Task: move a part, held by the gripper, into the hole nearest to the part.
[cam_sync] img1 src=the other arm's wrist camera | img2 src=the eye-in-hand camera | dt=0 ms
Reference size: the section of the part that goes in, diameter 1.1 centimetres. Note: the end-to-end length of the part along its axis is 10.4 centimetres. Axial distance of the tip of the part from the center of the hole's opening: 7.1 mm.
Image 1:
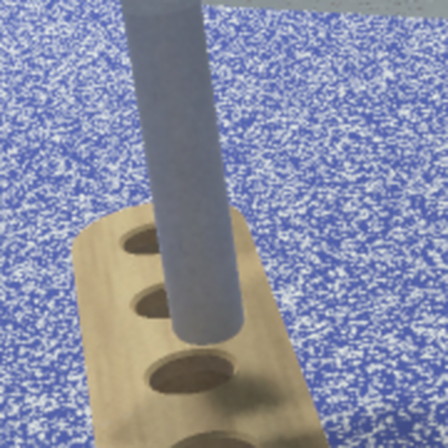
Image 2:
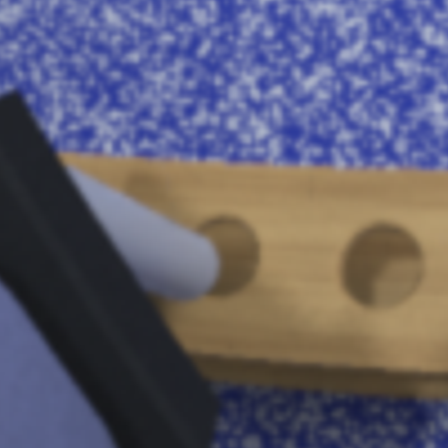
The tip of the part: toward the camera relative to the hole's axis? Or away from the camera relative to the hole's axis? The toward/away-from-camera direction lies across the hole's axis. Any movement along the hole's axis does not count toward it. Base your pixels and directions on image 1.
Toward
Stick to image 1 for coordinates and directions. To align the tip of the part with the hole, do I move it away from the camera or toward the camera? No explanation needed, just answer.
Away
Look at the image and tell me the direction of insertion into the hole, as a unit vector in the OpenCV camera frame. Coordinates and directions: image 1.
[0.15, 0.90, 0.42]
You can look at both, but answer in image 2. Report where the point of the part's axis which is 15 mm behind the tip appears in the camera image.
(144, 248)
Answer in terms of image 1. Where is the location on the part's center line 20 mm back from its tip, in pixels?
(191, 208)
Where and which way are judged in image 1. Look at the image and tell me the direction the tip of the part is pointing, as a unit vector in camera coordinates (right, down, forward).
[0.14, 0.88, 0.45]
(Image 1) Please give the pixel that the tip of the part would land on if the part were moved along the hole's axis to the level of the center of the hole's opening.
(216, 370)
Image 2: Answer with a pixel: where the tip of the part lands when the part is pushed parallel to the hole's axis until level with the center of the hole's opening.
(206, 277)
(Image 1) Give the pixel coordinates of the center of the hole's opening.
(190, 370)
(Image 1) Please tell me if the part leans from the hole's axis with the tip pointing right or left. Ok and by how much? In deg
Left, 1°
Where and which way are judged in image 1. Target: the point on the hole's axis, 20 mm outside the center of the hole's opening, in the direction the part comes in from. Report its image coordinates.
(170, 252)
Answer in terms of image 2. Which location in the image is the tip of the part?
(188, 268)
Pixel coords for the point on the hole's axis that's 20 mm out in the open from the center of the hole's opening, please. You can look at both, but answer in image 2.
(166, 226)
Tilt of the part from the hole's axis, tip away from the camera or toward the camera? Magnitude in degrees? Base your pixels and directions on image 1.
Away, 2°
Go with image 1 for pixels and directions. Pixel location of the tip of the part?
(209, 329)
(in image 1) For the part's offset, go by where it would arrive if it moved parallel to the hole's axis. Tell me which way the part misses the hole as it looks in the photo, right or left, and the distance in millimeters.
Right, 3.8 millimeters
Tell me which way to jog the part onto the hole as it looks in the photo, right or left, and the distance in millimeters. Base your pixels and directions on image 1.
Left, 3.8 millimeters
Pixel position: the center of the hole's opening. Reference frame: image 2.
(216, 256)
